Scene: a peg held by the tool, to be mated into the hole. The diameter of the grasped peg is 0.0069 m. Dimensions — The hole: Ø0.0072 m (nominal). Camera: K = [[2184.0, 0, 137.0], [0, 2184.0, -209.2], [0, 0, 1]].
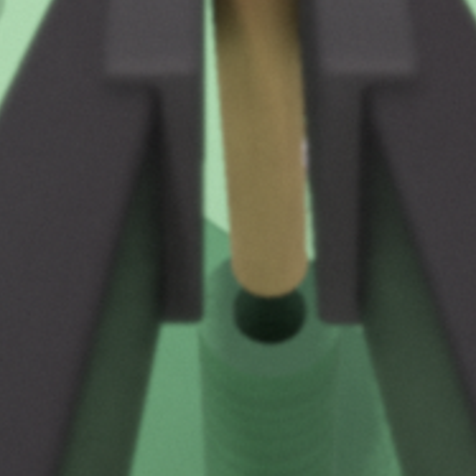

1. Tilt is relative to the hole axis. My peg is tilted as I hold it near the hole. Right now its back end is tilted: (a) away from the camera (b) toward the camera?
b

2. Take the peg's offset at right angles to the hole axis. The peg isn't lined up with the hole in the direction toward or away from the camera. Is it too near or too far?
Too near

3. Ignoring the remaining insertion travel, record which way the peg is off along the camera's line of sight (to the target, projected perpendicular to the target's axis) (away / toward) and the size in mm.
Toward, 1.0 mm
